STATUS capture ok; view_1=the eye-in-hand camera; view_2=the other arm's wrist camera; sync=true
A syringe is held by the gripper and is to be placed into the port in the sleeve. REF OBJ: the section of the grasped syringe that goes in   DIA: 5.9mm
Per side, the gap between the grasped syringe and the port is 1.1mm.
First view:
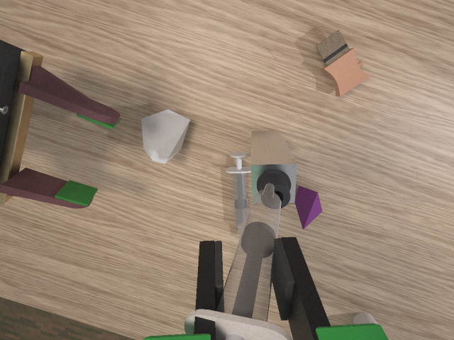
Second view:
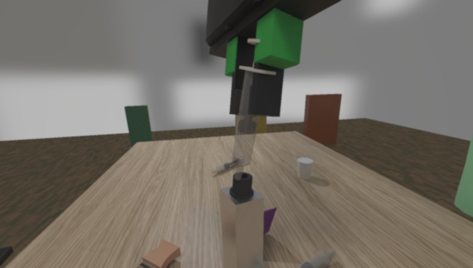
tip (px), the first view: (269, 187)
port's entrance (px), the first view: (275, 197)
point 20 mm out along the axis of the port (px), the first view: (279, 220)
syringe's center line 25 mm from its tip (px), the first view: (263, 215)
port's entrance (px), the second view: (242, 175)
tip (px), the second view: (237, 178)
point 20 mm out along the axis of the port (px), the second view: (244, 151)
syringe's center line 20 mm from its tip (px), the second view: (242, 154)
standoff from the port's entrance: 1 mm
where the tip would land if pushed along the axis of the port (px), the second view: (237, 179)
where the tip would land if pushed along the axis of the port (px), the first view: (269, 186)
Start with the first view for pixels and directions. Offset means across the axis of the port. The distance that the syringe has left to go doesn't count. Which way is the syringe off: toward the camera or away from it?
Toward the camera, 7 mm.
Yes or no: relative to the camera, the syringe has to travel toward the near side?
No
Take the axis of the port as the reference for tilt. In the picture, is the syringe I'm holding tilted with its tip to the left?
No
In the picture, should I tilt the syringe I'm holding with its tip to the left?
Yes
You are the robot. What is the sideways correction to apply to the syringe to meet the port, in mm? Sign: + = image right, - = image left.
+2 mm
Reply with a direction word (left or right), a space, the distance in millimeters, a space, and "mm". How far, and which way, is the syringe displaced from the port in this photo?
left 2 mm
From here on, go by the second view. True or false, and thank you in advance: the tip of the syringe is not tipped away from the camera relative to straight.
False
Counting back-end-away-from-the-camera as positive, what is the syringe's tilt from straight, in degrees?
-8 degrees
